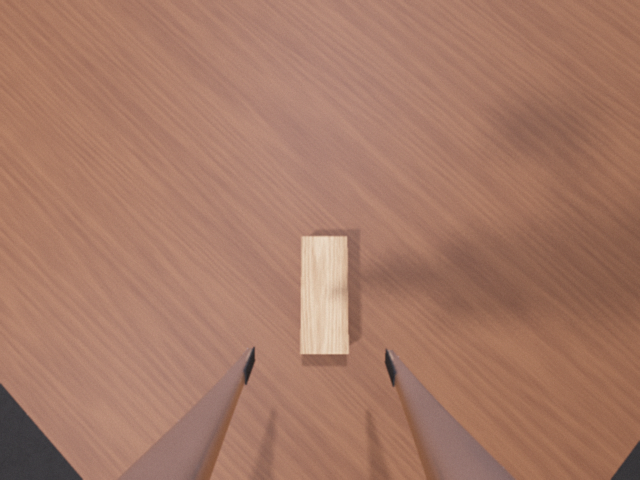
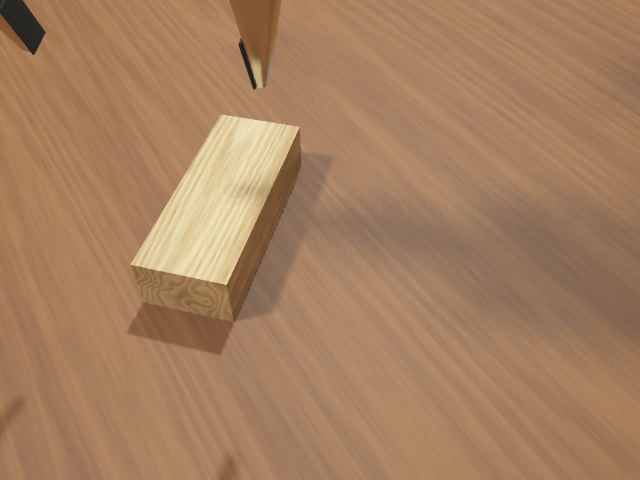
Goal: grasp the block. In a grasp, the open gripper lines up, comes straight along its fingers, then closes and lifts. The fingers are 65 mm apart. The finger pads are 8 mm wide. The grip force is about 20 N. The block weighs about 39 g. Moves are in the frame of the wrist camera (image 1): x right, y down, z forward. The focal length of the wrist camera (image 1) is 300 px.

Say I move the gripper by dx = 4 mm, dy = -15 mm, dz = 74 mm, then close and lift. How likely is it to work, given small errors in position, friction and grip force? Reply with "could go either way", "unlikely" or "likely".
could go either way
